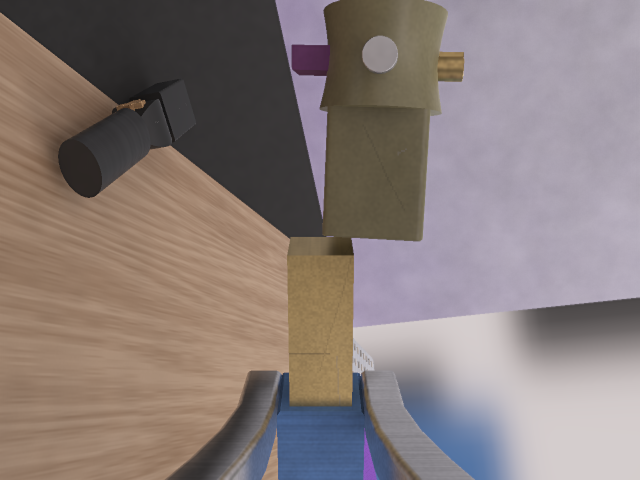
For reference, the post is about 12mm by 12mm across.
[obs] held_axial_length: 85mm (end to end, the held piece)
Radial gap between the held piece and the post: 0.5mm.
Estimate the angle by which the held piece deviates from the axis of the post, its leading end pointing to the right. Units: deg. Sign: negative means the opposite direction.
-2
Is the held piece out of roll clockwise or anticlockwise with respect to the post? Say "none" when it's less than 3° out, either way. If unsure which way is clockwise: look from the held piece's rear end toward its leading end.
Clockwise
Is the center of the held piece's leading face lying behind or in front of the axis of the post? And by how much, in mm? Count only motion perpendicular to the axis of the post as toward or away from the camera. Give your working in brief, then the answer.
Leading end at (373, 233), post at (320, 245)
Gap along the axis ≈ 2.1 mm
Pushed straight on, it lands at (373, 243)
Its miss has a component of 2.5 px away from the viewer
Scale that way ≈ 1.51 px/mm
Offset = 2.5 / 1.51 = 1.7 mm
Answer: Behind, 1.7 mm
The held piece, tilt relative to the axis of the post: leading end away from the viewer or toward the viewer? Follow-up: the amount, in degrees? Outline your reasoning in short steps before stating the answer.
If it were straight, the held piece would be seen about 75° from end-on
It's seen about 84° from end-on
Its rear end leans 84 - 75 = 9° away from the viewer, so its leading end points toward the viewer
Answer: Toward, 9°
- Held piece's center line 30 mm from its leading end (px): (382, 70)
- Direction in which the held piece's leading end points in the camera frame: [-0.04, 0.99, 0.12]
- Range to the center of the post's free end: 11.7 cm
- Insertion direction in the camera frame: [0.00, 0.96, 0.27]
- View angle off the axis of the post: 73°
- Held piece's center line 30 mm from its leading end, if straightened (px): (377, 68)
